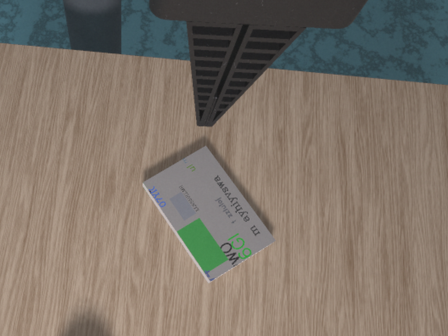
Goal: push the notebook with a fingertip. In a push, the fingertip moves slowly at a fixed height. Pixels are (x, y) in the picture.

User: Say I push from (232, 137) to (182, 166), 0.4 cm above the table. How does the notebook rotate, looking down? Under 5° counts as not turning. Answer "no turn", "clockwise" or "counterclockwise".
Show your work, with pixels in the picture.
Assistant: In the picture, it goes mostly left.
The center of mass is at (207, 212).
The push's line passes above the center of mass.
Pushing left, above the center of mass, turns it counterclockwise.
Answer: counterclockwise
